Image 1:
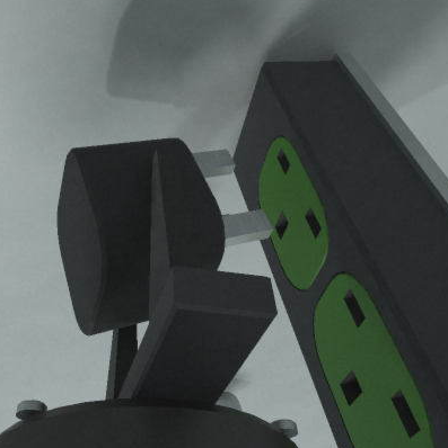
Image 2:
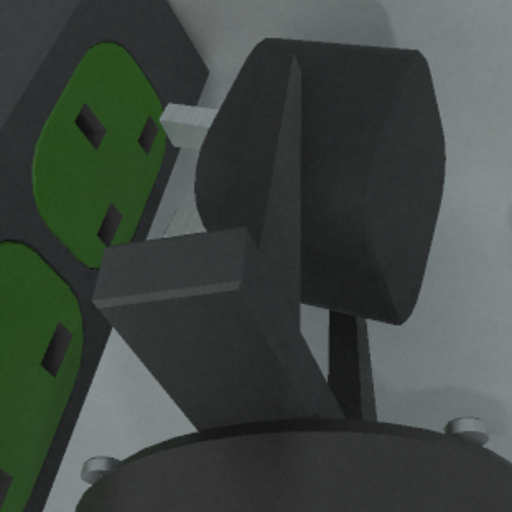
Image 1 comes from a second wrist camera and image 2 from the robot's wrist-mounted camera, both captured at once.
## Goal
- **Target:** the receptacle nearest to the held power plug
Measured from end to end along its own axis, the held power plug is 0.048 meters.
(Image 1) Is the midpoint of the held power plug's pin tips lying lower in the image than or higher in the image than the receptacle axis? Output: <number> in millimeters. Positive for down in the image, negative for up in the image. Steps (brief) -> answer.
Tip at (237, 211), receptacle at (288, 210)
Gap along the axis ≈ 16.6 mm
Pushed straight in, it lands at (289, 207)
Its miss has a component of 2.7 px up in the image
Scale that way ≈ 3.49 px/mm
Offset = 2.7 / 3.49 = 0.8 mm
So: -0.8
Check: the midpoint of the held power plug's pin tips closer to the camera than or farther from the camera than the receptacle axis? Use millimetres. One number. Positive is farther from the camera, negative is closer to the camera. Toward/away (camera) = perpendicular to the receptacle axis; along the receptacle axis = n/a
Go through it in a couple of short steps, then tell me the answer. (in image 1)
Image 1: tip at (237, 211), receptacle at (288, 210)
Image 2: tip at (182, 148), receptacle at (108, 149)
Let g be the gap along the axis, d the offset away from image 1's camera, and s the offset downward in image 1
s ≈ -0.8 mm
In image 1 it looks 14.4 mm out along the axis: 0.9 g + 0.43 d = 14.4
In image 2 it looks 0.9 mm across the axis (down is positive): -0.96 d + 0.28 s = 0.9
Solving: g = 16.6 mm, d = -1.2 mm
So: -1.2
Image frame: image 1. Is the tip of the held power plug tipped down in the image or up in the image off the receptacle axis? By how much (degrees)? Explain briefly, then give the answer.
Tip at (237, 211)
30 mm back along its center line: (141, 228)
If it were straight, that would be at (135, 219)
The difference has a component of 9.0 px down in the image
At about 3.82 px/mm, that's 9.0 / 3.82 = 2.4 mm
Its tail end leans asin(2.4 / 30) = 5° that way, so its tip points up in the image
So: Up, 5°
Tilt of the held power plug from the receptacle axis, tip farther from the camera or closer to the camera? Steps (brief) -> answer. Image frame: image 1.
If it were straight, the held power plug would be seen about 70° from end-on
It's seen about 60° from end-on
Its tail end leans 70 - 60 = 10° closer to the camera, so its tip points farther from the camera
So: Farther
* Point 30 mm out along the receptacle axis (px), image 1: (191, 218)
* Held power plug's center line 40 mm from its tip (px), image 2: (371, 178)
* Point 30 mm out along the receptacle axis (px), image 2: (240, 139)
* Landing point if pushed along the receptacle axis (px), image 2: (112, 154)
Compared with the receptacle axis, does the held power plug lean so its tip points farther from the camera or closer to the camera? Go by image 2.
Farther
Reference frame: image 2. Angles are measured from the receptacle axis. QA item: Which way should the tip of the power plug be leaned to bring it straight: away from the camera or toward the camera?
The tip should be leaned 2° toward the camera.
